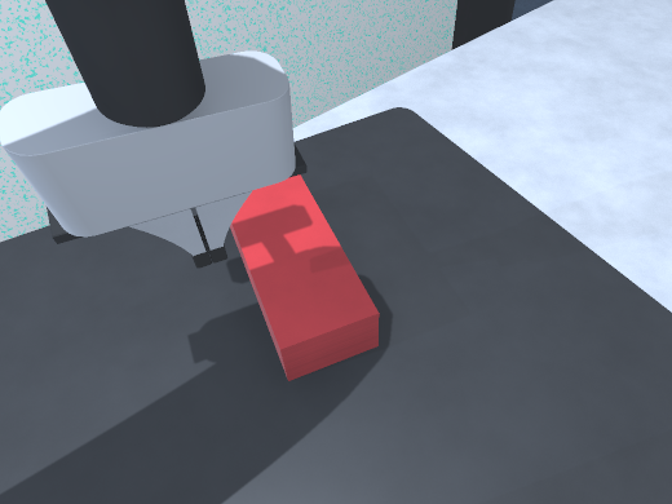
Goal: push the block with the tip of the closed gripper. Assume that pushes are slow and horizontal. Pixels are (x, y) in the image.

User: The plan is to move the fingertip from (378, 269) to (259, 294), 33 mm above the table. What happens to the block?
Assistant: It slides, and turns clockwise by about 40° (seen from above).
